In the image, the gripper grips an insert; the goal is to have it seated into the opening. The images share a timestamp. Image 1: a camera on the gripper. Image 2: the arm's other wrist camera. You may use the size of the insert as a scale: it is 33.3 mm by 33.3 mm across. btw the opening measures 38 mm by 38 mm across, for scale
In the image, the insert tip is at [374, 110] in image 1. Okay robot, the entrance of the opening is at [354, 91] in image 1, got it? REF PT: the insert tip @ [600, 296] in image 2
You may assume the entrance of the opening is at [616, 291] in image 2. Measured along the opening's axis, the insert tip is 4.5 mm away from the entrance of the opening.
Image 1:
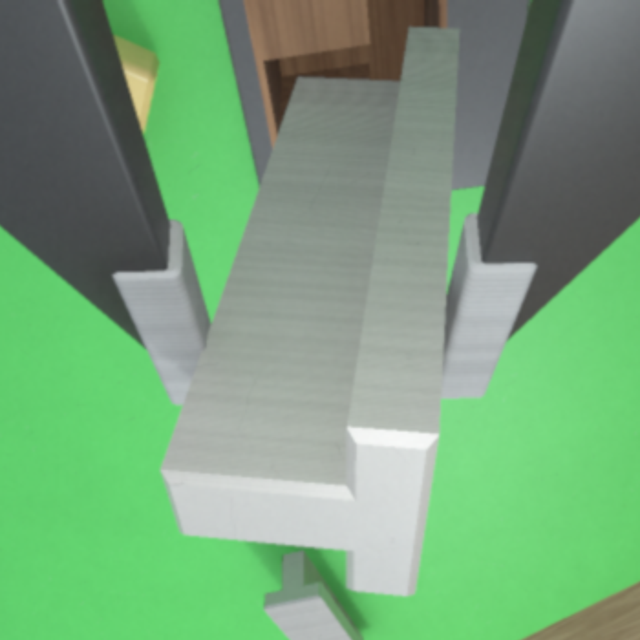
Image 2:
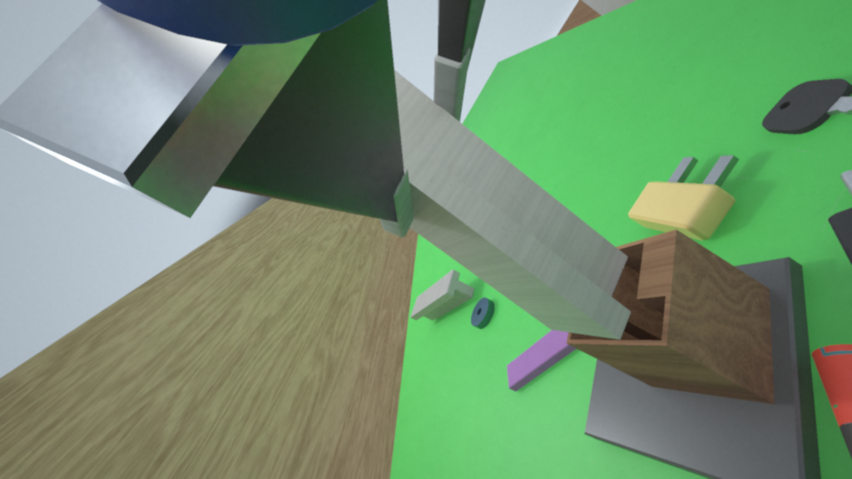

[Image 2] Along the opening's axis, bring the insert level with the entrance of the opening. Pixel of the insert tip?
[609, 301]
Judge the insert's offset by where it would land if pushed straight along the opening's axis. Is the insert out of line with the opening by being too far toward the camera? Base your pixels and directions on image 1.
No
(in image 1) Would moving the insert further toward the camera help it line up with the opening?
Yes
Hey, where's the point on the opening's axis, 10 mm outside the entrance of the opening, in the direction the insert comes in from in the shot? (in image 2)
[596, 279]
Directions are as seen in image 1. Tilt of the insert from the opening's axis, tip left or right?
Right
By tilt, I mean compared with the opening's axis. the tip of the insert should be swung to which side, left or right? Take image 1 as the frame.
left
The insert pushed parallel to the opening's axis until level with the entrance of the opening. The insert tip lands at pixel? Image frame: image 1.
[373, 100]
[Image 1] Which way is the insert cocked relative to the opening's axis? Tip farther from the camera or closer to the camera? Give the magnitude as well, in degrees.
1° farther
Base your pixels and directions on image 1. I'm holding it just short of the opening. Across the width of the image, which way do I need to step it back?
To the left.
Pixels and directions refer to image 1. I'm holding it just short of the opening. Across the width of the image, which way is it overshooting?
To the right.
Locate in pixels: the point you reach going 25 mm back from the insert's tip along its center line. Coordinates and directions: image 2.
[550, 258]
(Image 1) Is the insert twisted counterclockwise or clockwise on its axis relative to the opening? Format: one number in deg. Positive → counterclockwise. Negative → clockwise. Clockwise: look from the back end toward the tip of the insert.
-7
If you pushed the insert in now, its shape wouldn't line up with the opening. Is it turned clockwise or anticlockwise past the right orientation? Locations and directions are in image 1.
It's turned clockwise past it.
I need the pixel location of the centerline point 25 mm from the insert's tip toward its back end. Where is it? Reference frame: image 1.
[363, 166]
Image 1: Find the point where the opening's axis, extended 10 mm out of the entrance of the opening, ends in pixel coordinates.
[356, 112]
